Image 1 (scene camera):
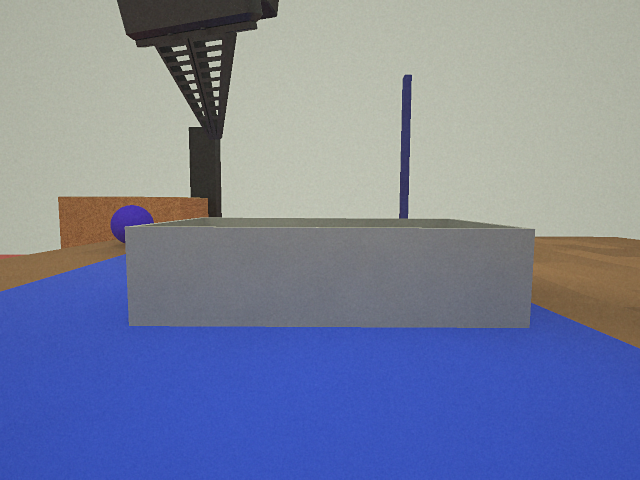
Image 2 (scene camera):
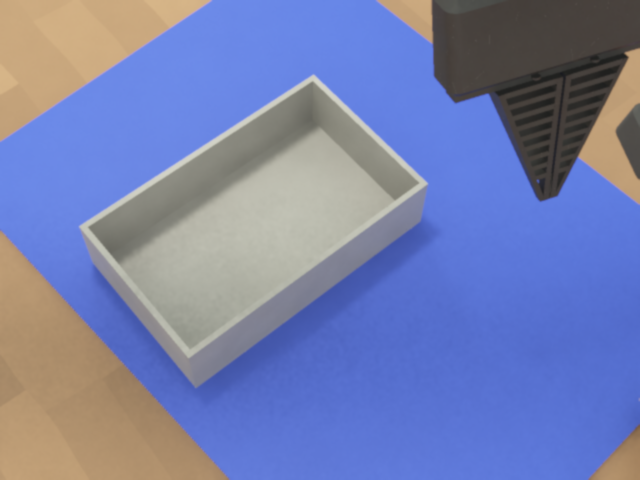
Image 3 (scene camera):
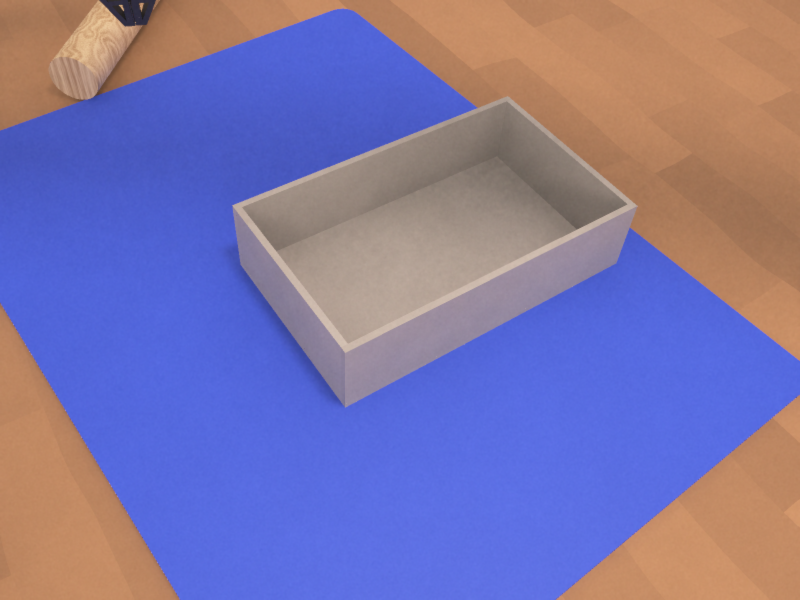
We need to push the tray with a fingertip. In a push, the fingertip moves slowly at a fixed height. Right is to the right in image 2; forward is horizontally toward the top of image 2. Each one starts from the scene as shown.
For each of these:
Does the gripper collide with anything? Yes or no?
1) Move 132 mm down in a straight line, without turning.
Yes
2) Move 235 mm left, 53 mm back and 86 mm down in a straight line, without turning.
Yes
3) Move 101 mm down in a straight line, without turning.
No
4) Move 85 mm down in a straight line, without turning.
No
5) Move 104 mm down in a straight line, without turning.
No
